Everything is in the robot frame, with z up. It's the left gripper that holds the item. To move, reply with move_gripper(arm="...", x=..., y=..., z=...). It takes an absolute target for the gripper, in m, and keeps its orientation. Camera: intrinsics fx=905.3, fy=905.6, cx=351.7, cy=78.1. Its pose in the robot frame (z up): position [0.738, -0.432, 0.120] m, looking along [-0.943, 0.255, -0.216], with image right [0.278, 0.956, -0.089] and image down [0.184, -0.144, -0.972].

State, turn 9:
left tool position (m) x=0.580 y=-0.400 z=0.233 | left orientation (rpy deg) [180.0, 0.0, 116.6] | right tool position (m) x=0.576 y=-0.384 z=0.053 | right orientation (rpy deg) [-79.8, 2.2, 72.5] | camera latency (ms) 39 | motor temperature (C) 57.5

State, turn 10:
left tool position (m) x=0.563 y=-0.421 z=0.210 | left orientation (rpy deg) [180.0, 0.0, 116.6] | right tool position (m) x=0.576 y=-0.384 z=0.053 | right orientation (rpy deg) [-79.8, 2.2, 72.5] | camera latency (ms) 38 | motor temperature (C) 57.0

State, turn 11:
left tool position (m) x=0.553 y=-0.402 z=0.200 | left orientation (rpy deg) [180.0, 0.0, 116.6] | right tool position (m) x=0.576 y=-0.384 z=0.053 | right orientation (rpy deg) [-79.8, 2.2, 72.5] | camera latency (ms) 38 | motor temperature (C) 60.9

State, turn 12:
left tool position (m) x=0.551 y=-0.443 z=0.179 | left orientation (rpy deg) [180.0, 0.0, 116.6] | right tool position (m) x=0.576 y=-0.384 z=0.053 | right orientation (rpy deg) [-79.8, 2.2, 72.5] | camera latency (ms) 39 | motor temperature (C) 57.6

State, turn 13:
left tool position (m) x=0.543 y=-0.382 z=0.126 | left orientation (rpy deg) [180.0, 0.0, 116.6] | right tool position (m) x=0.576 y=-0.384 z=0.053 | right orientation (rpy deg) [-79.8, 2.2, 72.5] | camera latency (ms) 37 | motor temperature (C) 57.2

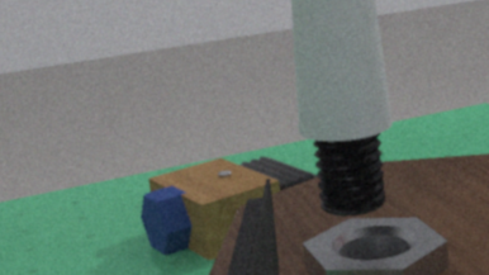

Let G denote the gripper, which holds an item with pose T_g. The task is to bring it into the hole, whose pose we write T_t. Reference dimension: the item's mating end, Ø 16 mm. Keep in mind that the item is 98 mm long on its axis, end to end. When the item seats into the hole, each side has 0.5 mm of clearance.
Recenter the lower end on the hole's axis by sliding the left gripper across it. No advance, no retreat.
move_gripper(arm="left", x=0.545, y=-0.378, z=0.126)

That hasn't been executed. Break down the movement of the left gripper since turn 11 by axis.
x=-0.010 y=0.020 z=-0.074

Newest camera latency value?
37 ms

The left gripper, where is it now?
x=0.543 y=-0.382 z=0.126
